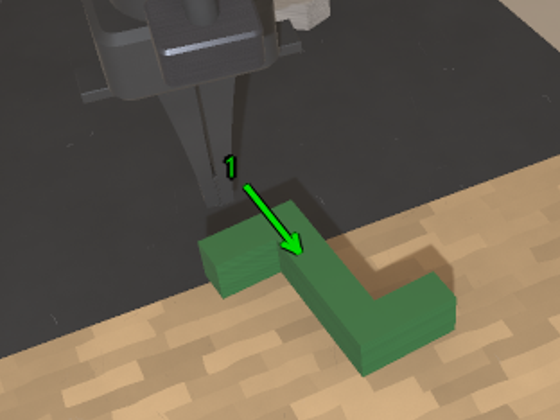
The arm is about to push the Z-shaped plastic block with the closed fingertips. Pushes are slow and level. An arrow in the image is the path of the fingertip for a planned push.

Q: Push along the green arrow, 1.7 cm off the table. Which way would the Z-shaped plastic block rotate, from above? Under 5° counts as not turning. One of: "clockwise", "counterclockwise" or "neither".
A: neither
